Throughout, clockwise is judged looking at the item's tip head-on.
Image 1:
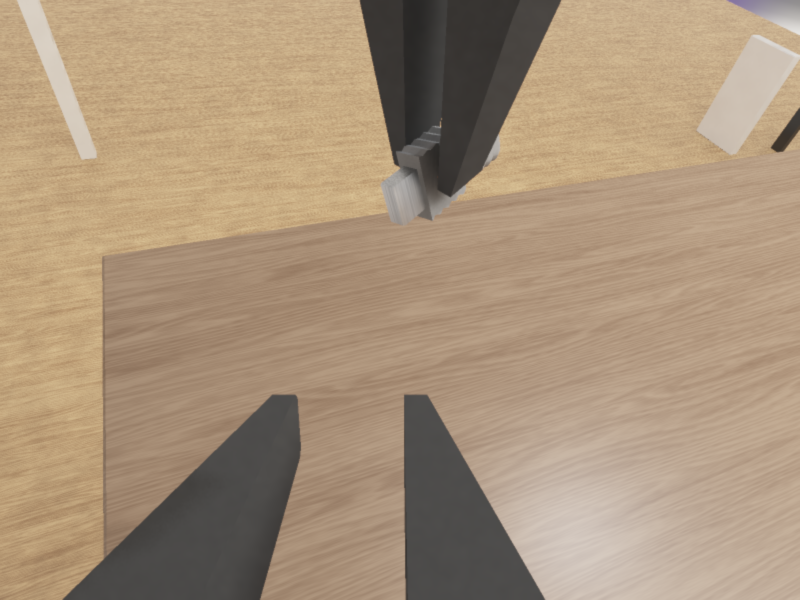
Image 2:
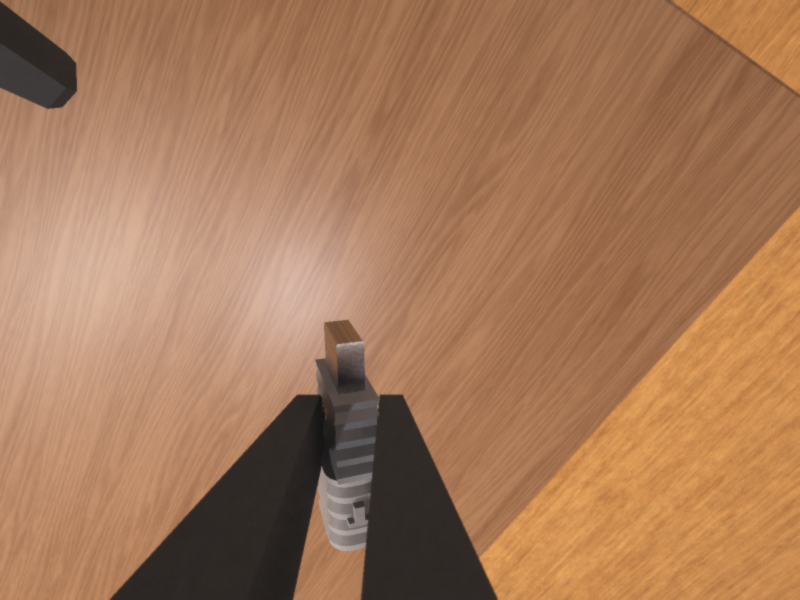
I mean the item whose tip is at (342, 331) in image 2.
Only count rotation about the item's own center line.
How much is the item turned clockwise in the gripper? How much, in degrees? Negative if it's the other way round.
-18
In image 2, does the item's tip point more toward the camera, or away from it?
Toward
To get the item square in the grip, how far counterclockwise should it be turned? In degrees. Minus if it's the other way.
-18
